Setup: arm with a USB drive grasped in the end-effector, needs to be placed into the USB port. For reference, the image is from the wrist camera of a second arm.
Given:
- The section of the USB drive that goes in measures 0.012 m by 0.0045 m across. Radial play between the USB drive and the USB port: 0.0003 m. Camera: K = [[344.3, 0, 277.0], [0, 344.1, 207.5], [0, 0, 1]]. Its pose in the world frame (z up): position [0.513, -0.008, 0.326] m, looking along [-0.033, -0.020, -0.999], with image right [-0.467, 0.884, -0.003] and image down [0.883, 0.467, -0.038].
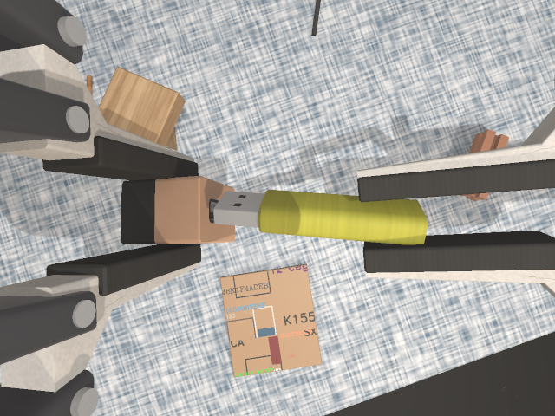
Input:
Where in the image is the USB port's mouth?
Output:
[219, 212]
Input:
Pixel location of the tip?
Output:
[219, 206]
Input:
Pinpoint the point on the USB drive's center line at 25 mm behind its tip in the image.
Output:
[311, 213]
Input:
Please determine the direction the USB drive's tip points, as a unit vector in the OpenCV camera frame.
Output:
[-0.99, -0.08, 0.12]
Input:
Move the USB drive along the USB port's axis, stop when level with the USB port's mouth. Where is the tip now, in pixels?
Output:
[210, 206]
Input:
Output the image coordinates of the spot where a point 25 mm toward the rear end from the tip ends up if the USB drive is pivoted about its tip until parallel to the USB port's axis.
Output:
[311, 202]
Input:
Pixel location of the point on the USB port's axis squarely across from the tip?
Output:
[228, 211]
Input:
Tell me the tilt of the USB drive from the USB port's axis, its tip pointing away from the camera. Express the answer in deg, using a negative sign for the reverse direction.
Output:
-7
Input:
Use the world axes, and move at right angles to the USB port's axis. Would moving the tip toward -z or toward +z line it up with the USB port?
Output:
-z
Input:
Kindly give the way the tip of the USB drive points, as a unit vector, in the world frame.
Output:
[0.39, -0.91, -0.11]
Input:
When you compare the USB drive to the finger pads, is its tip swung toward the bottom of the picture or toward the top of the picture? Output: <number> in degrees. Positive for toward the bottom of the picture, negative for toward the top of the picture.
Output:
-10
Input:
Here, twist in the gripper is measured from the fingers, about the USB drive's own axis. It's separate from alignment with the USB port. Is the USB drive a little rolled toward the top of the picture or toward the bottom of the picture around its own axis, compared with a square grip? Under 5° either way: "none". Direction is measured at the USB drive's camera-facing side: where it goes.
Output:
Down
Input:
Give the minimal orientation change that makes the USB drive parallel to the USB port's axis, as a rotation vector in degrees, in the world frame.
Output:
[7, 2, 6]
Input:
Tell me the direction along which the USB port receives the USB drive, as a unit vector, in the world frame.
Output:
[0.48, -0.84, -0.24]
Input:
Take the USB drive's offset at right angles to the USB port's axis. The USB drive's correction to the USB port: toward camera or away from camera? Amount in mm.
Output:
Away from camera, 6 mm.
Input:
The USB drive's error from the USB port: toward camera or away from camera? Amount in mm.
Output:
Toward camera, 6 mm.
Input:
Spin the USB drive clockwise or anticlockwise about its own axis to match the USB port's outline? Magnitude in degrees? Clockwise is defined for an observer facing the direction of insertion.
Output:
30° clockwise
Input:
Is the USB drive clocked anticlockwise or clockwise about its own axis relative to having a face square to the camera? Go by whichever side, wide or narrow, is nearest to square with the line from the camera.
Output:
Anticlockwise
